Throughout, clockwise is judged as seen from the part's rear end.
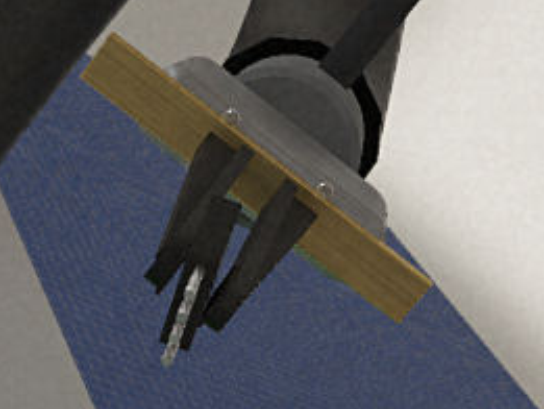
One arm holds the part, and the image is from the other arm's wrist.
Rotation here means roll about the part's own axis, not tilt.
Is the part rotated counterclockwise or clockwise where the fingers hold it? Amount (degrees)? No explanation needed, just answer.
16.8° clockwise
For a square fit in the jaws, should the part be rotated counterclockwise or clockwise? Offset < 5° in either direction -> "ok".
counterclockwise
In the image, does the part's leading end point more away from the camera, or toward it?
toward
